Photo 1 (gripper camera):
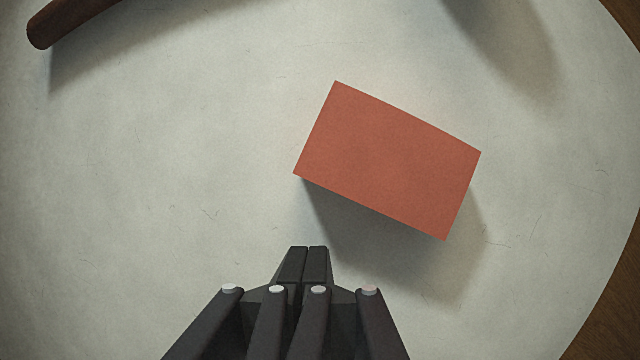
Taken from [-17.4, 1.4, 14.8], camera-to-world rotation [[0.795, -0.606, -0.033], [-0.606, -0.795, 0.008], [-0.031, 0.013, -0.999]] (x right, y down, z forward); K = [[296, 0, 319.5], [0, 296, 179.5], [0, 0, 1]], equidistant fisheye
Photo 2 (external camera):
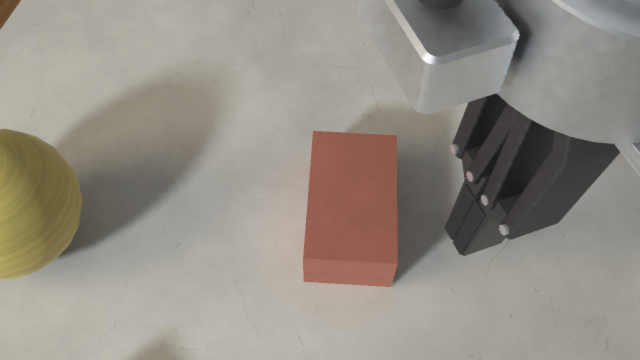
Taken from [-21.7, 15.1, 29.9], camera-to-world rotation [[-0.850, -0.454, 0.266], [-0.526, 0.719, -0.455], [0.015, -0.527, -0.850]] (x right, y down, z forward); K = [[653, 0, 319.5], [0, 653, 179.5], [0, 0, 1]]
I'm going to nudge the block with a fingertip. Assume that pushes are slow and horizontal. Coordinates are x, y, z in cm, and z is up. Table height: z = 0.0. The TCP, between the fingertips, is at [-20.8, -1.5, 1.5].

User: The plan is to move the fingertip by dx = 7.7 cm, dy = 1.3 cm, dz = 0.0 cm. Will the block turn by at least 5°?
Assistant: Yes

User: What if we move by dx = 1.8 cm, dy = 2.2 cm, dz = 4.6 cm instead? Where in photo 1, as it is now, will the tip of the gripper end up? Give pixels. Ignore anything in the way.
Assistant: [301, 230]
